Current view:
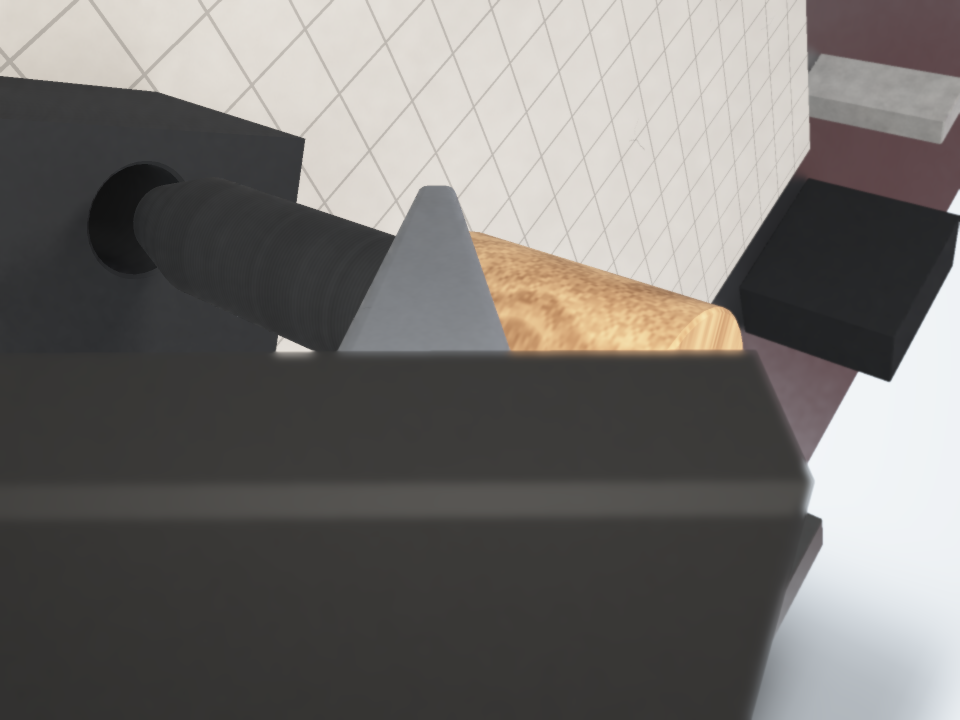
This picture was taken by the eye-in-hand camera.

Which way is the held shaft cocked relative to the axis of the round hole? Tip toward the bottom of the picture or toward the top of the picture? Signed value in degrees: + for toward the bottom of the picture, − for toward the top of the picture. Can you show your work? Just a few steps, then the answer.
Tip at x=165, y=220
30 mm back along its center line: x=277, y=264
If it were straight, that would be at x=278, y=269
The difference has a component of 4.2 px toward the top of the picture
At about 6.31 px/mm, that's 4.2 / 6.31 = 0.7 mm
Its back end leans asin(0.7 / 30) = 1° that way, so its tip points toward the bottom of the picture
Final answer: 1
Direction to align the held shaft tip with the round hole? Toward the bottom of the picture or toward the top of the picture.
Down
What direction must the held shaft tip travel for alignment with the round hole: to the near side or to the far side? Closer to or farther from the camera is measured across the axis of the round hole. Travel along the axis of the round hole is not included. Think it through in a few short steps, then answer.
Tip at x=165, y=220, round hole at x=143, y=221
Gap along the axis ≈ 9.7 mm
Pushed straight in, it lands at x=132, y=206
Its miss has a component of 15.6 px to the near side
Scale that way ≈ 4.73 px/mm
Offset = 15.6 / 4.73 = 3.3 mm
Final answer: Far side
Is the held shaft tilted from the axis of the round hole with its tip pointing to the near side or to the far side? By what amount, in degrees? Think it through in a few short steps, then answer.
Tip at x=165, y=220
30 mm back along its center line: x=277, y=264
If it were straight, that would be at x=278, y=269
The difference has a component of 2.9 px to the near side
At about 4.6 px/mm, that's 2.9 / 4.6 = 0.6 mm
Its back end leans asin(0.6 / 30) = 1° that way, so its tip points to the far side
Final answer: 1° to the far side
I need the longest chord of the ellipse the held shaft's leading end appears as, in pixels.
71
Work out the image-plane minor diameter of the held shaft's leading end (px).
60
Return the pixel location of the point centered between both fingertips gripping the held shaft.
x=440, y=305
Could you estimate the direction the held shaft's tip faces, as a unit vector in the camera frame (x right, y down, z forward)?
[-0.78, -0.31, 0.55]
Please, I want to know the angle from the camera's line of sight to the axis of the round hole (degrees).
37
